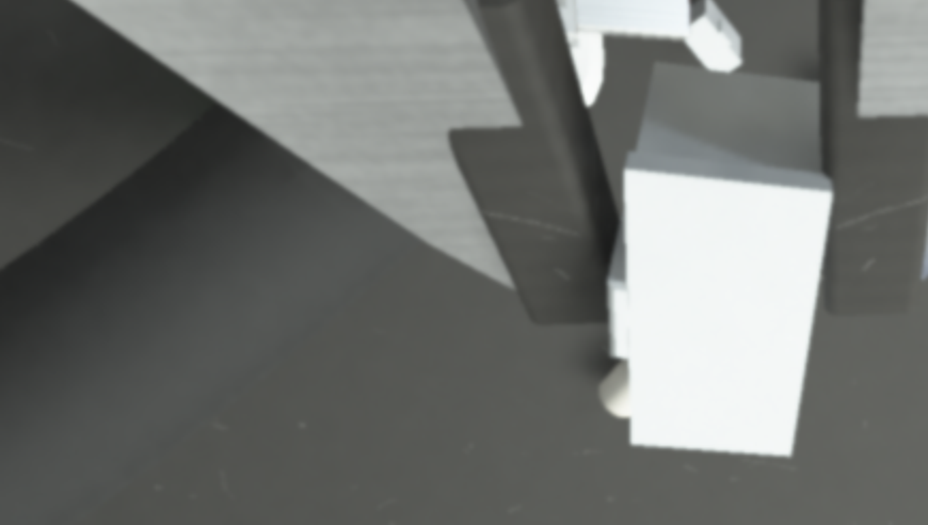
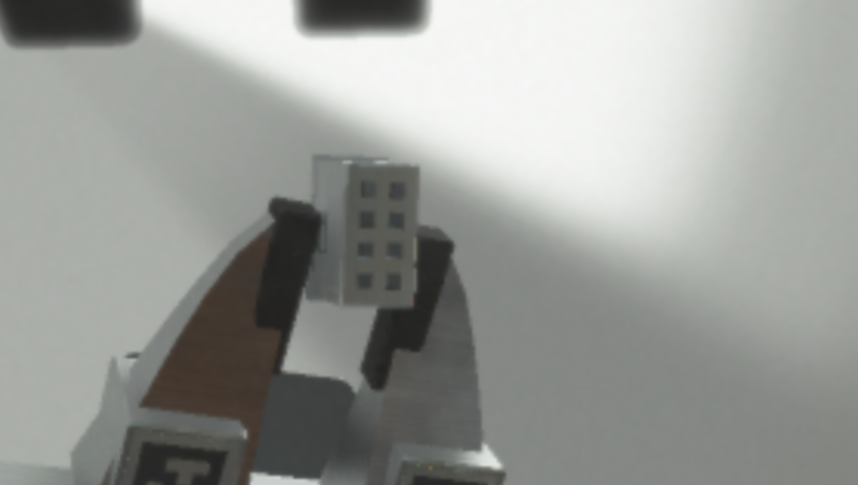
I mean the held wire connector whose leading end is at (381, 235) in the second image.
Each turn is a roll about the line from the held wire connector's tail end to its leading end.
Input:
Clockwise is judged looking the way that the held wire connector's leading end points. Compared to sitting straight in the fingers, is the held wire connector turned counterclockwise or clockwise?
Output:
clockwise

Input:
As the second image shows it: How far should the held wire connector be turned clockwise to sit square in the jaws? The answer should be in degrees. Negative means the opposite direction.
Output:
9

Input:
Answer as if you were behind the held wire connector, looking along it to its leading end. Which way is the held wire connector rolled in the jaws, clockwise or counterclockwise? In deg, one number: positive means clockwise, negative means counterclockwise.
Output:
9
